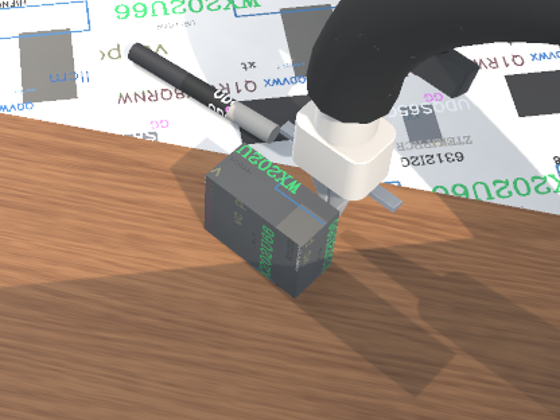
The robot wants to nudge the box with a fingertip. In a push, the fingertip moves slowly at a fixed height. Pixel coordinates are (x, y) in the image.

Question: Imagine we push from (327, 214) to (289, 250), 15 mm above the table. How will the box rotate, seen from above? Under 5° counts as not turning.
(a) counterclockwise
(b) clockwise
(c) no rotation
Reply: b
